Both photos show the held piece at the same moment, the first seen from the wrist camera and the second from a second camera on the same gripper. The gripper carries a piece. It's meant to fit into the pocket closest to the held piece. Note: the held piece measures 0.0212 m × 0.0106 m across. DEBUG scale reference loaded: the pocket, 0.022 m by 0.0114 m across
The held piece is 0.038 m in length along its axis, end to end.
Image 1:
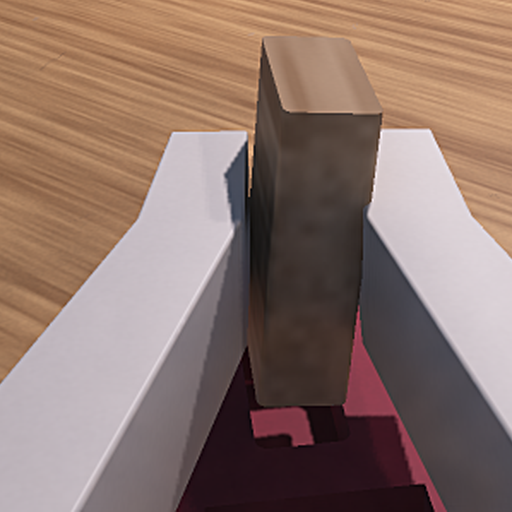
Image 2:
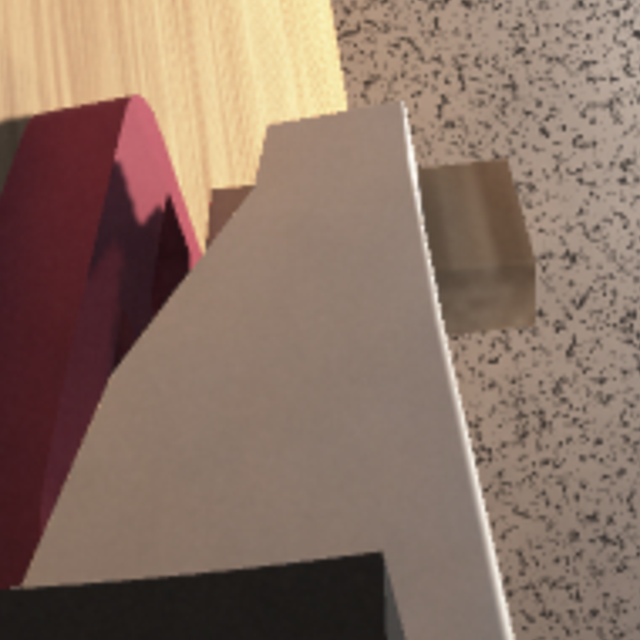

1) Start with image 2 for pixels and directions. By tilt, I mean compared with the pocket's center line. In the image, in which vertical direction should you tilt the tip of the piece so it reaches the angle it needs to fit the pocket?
Down
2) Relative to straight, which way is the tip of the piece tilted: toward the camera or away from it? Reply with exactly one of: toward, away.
toward
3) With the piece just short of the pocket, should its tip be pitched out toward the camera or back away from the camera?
Back away from the camera
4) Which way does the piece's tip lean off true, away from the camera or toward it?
Toward
